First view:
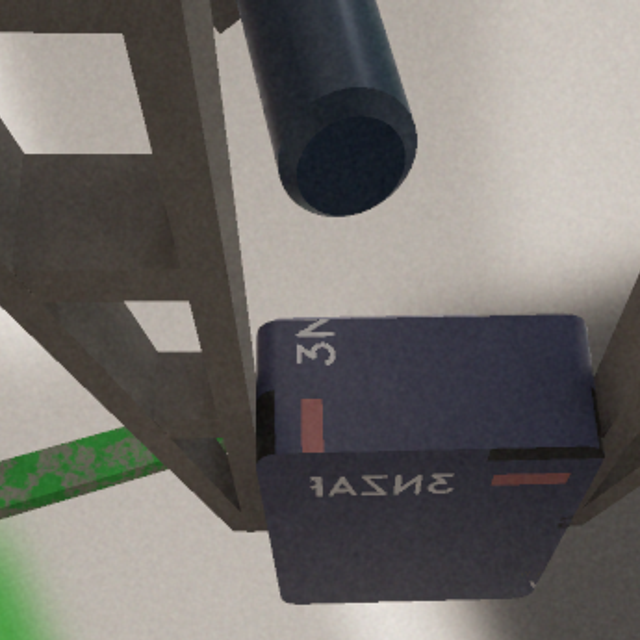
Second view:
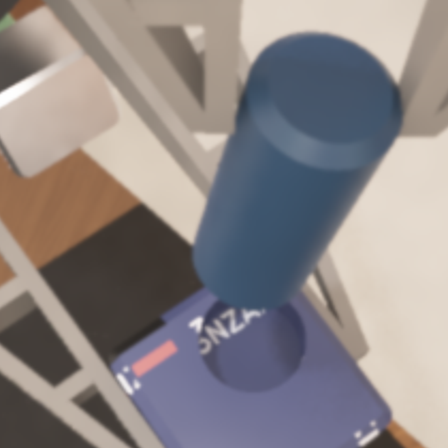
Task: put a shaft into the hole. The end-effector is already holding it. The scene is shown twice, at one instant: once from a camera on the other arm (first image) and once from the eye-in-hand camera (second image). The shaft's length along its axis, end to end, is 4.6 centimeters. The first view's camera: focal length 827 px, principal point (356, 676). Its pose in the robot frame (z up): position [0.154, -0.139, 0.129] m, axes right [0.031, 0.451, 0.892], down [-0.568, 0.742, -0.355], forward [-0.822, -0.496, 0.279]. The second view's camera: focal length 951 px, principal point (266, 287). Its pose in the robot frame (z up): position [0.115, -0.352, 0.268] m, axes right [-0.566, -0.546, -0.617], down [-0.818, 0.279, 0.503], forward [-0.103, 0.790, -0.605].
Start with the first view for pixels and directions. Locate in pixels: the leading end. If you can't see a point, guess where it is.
(351, 169)

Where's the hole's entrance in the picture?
(372, 381)

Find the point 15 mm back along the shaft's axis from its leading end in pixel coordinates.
(327, 82)

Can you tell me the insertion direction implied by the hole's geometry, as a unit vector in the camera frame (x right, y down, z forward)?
[0.03, 0.95, -0.30]

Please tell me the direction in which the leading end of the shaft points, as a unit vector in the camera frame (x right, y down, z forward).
[0.21, 0.93, -0.29]

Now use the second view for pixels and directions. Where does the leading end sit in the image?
(249, 260)

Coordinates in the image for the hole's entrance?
(252, 339)

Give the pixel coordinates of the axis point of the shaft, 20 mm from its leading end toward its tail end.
(278, 199)

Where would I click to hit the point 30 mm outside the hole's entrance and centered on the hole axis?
(263, 291)

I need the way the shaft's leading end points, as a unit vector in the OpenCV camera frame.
[-0.21, 0.38, 0.90]

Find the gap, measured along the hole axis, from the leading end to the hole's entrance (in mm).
27

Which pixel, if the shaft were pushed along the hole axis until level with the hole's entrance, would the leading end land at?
(241, 307)

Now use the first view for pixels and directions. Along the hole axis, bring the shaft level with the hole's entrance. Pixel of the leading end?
(359, 349)

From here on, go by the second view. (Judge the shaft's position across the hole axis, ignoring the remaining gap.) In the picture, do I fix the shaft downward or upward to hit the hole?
Fix it downward in the picture.

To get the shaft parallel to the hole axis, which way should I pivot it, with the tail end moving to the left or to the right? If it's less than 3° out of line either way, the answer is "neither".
left

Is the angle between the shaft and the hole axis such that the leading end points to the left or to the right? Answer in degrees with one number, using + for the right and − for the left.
-8

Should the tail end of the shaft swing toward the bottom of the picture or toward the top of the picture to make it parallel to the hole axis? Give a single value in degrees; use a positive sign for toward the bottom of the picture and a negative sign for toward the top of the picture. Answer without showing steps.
6

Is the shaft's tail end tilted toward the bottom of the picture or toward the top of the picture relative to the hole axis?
up
